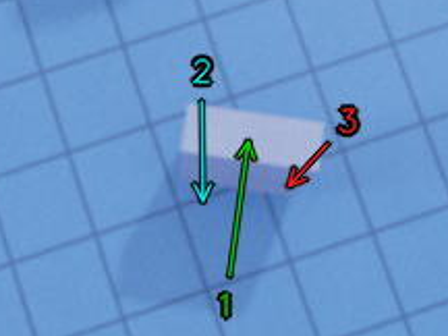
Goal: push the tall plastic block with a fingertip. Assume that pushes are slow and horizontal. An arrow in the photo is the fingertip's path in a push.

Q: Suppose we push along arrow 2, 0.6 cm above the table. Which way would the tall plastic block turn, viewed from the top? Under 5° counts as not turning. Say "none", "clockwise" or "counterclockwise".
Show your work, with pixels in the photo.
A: The push goes from [201, 101] to [202, 200].
In the photo, it goes mostly down.
The center of mass is at [245, 154]. Projected to the push's height, it's at [239, 166].
The push's line passes left of the center of mass.
Pushing down, left of the center of mass, turns it counterclockwise.
Answer: counterclockwise
